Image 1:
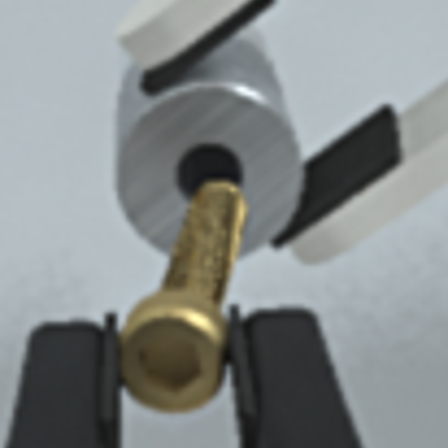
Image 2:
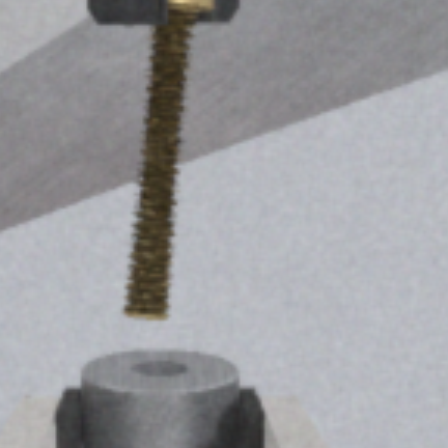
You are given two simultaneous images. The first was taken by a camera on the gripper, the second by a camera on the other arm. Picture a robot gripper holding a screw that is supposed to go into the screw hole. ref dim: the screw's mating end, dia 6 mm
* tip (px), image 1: (219,209)
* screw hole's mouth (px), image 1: (209,175)
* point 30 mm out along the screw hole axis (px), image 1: (222,269)
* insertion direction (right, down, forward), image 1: [-0.02, -0.36, 0.93]
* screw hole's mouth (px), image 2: (159,368)
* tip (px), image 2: (145,316)
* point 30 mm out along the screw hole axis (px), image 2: (160,125)
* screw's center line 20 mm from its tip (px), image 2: (160,154)
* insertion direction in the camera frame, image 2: [0.00, 0.96, 0.28]
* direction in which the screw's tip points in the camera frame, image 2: [-0.09, 0.98, 0.18]
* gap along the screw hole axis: 6 mm
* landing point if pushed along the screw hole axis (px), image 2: (145,367)
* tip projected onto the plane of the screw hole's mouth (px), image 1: (216,190)
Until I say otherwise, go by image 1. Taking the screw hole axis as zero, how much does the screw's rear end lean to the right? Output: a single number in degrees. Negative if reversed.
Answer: -8
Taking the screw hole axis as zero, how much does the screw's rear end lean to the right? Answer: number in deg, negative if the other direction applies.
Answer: -8
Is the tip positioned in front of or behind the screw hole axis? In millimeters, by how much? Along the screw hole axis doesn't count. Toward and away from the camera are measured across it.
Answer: behind, 2 mm
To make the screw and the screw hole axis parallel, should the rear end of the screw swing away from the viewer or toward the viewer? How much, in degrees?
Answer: away, 2°
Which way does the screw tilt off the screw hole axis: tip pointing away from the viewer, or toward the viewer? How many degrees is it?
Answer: away, 2°
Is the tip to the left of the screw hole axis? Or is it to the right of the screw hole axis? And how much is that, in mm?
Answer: right, 1 mm
